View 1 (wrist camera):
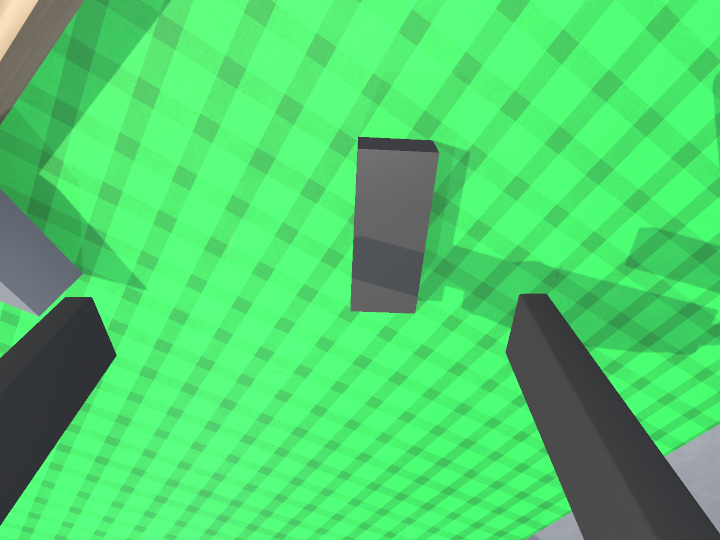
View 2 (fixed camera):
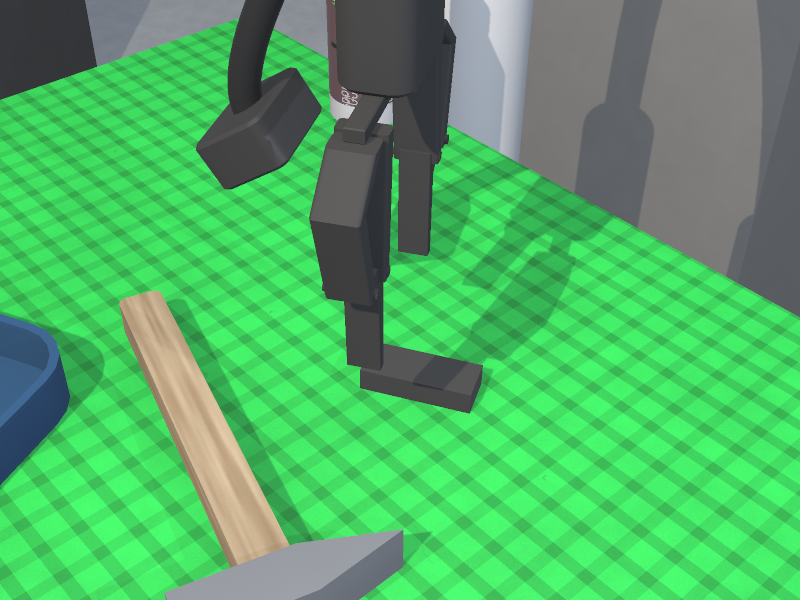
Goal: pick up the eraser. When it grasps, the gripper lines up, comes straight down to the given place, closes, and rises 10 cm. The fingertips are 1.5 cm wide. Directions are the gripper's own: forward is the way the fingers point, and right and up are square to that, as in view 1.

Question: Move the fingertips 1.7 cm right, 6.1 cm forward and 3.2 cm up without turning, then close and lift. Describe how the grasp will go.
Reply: The fingers miss it, and close on air.
